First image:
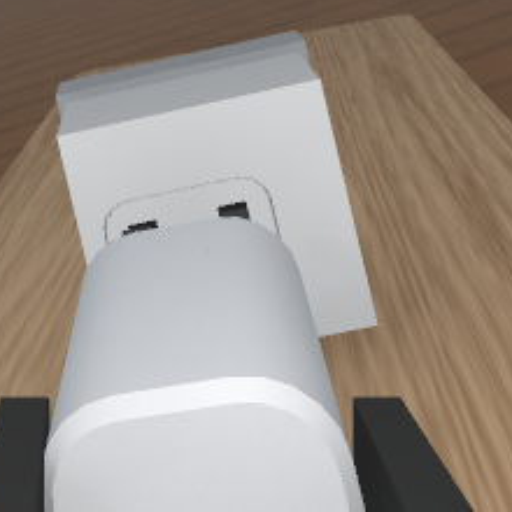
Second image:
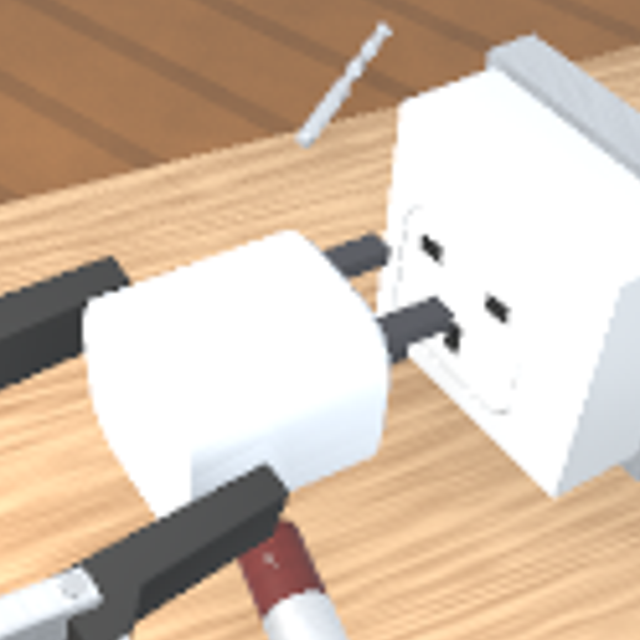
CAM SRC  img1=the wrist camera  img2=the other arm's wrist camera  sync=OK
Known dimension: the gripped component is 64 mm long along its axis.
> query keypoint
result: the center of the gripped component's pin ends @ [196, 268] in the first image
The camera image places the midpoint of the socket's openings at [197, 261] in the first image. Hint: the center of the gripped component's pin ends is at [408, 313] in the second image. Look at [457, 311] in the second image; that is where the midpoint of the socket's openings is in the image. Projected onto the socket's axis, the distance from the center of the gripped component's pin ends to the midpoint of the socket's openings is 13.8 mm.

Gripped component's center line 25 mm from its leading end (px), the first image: [199, 346]
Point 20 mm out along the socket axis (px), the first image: [205, 313]
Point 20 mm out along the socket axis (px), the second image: [382, 346]
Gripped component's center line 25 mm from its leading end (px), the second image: [304, 354]
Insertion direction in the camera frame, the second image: [0.83, -0.42, 0.37]
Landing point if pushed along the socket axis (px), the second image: [461, 289]
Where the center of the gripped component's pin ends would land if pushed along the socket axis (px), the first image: [191, 235]
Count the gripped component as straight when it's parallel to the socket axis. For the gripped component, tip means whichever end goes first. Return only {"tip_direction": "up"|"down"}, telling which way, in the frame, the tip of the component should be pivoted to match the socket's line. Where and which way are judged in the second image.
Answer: {"tip_direction": "up"}
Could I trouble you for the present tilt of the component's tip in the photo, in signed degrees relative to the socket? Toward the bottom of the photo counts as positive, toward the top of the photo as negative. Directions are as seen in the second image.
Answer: +2°
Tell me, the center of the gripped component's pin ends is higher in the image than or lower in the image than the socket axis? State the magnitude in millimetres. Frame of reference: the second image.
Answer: Higher, 4 mm
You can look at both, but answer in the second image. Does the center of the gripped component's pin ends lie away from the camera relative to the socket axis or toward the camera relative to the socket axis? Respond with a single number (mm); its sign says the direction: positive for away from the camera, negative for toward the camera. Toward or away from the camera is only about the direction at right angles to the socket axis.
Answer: -5
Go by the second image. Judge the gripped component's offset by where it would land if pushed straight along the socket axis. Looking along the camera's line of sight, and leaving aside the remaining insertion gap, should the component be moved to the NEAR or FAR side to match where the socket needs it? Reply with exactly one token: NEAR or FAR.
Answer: FAR
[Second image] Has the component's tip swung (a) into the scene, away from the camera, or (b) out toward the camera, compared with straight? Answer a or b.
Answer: b
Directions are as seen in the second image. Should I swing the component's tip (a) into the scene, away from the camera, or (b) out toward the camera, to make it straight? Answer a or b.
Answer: a
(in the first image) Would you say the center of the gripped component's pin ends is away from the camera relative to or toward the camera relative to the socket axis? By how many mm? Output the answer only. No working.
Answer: Toward, 6 mm
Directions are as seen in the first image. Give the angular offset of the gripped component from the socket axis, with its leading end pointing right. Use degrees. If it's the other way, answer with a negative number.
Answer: 3
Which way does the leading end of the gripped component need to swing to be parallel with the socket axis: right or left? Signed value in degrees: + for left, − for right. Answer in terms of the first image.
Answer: 3
